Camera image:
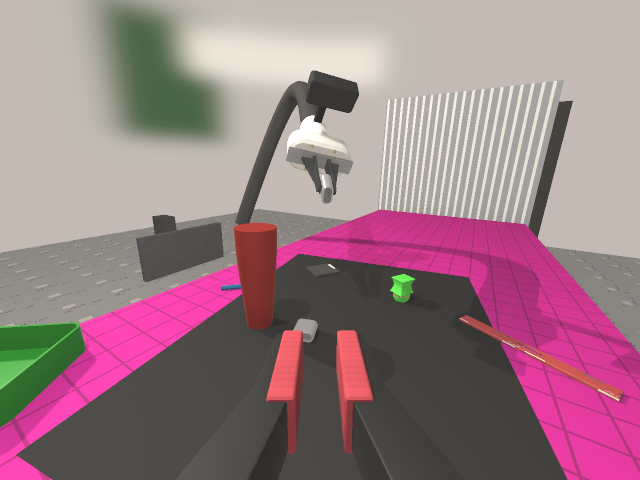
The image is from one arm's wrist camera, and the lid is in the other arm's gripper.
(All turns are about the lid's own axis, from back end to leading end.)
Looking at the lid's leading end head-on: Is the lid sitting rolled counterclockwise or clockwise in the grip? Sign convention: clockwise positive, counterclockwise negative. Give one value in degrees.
-12
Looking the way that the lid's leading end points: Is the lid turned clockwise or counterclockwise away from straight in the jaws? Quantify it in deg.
12° clockwise
